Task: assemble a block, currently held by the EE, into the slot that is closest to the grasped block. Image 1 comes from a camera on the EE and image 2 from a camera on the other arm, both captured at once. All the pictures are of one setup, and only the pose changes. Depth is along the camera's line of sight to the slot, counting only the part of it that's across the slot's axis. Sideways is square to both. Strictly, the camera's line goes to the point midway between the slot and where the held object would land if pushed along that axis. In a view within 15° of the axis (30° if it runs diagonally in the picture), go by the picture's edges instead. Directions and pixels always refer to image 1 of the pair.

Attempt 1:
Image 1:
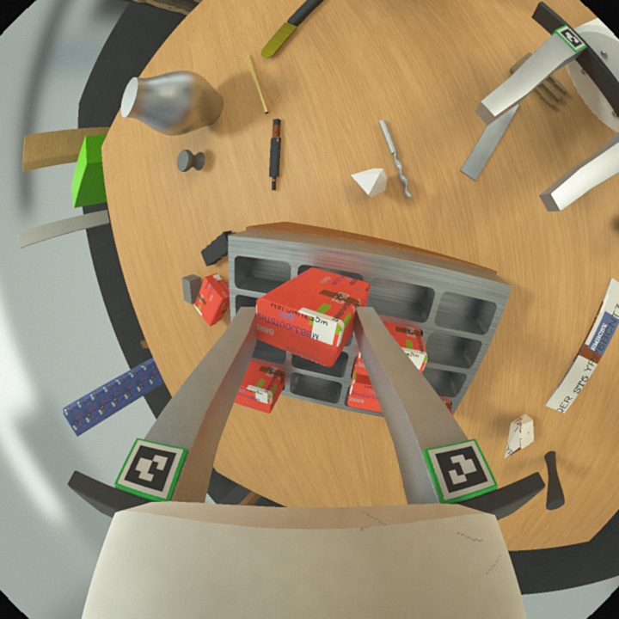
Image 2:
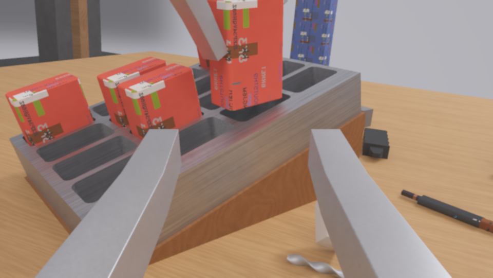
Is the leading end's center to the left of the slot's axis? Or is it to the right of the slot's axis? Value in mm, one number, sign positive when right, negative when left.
7

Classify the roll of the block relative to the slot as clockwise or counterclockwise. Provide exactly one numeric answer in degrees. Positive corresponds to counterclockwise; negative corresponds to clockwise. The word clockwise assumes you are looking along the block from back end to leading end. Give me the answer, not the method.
-3
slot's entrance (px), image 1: x=328, y=287
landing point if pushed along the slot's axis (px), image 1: x=337, y=288

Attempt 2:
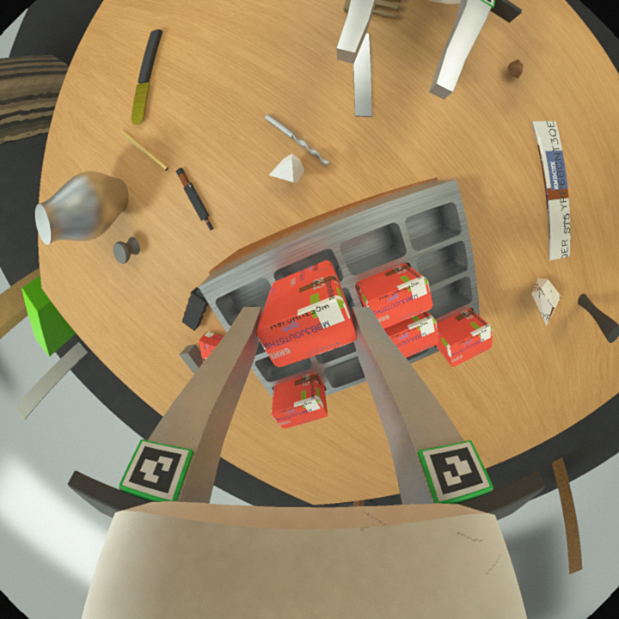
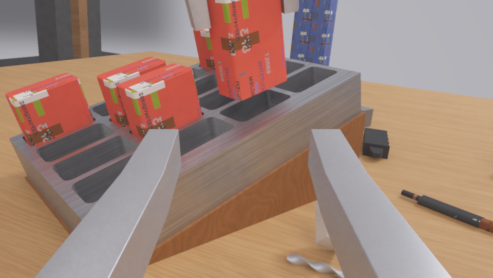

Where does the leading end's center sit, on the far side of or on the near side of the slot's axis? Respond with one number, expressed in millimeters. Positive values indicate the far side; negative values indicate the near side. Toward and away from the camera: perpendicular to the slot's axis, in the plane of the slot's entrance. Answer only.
4

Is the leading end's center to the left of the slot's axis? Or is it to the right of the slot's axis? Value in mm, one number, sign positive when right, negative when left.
-2

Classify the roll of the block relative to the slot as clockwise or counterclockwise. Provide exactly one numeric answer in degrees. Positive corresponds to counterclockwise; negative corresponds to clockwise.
0
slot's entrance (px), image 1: x=308, y=276
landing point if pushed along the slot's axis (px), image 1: x=306, y=281

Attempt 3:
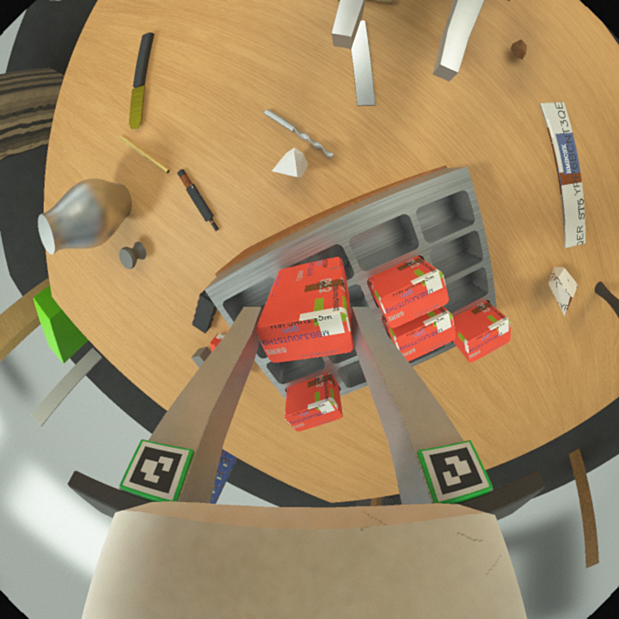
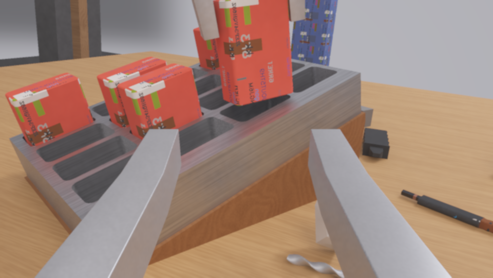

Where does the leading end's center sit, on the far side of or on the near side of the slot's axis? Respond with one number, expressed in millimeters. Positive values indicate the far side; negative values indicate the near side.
2

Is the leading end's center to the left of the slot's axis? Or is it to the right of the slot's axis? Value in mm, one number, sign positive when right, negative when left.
-4

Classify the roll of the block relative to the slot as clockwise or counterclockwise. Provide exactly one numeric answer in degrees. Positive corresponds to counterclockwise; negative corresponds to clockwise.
-12
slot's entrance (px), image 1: x=318, y=273
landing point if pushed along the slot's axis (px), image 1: x=313, y=276

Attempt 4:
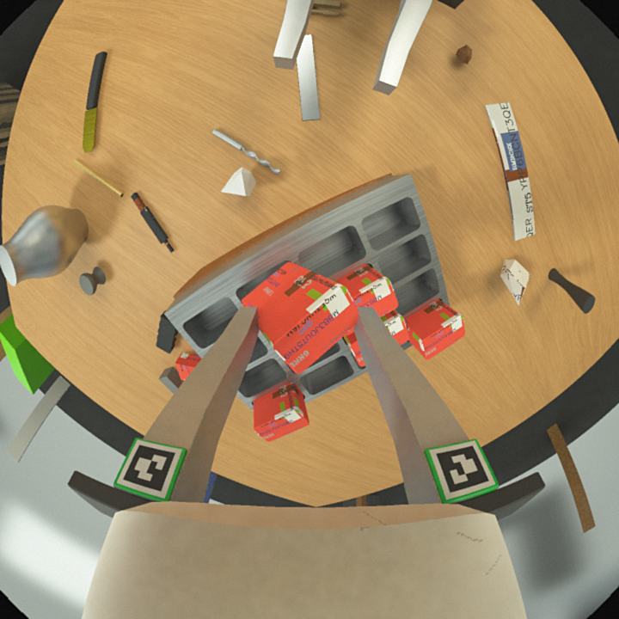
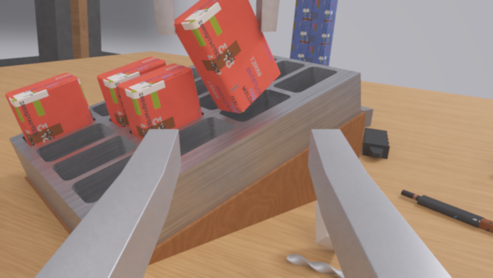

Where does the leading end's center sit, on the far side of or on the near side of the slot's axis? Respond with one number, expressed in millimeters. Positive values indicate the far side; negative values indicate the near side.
-1

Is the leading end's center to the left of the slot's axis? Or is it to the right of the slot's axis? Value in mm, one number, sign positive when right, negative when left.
3

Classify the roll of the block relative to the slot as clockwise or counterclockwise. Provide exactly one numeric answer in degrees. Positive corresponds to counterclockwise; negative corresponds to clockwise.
4
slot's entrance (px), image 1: x=270, y=290
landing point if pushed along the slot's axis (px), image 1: x=274, y=288
